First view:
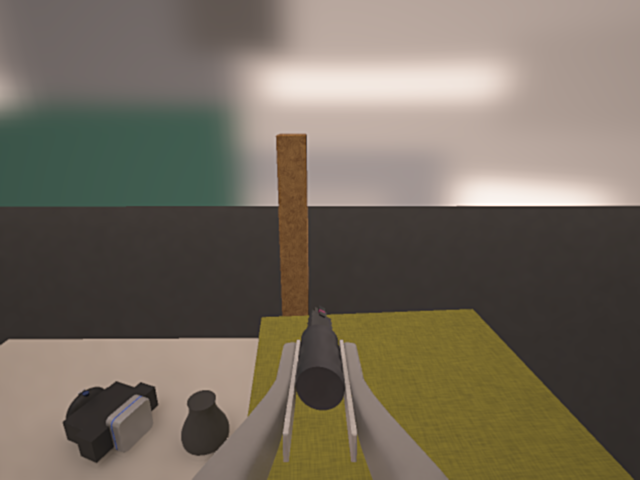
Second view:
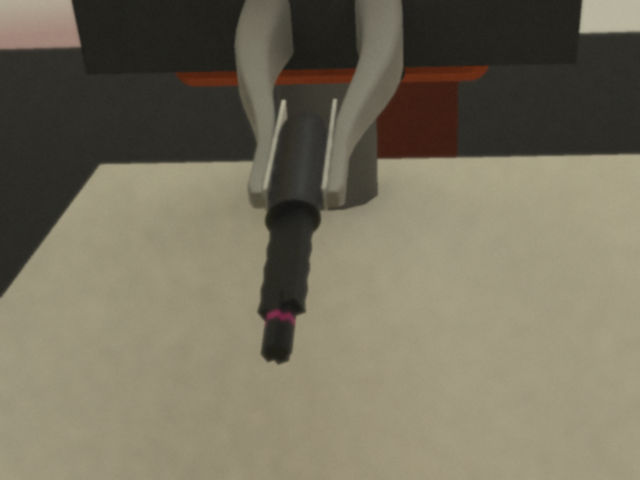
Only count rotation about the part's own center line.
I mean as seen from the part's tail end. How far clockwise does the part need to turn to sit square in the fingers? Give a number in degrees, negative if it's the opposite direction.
-26
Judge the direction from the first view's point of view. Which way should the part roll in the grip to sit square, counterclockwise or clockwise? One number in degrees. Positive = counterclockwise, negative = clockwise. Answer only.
26
